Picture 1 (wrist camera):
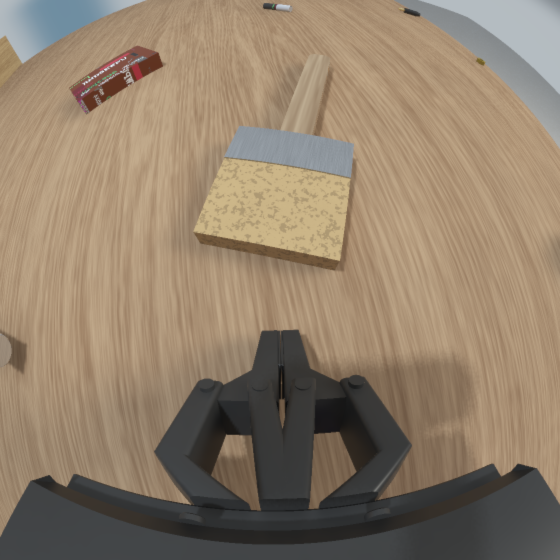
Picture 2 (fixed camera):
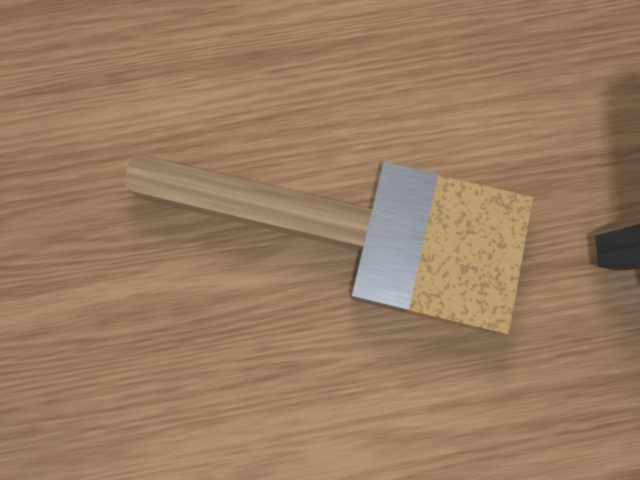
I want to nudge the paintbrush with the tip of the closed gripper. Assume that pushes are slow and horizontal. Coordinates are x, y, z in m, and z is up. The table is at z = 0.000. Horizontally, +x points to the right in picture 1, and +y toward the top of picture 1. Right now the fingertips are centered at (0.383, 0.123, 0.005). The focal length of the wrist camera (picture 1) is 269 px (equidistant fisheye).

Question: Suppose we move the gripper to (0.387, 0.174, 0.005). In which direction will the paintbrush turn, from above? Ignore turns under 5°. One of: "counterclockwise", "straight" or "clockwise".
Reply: straight
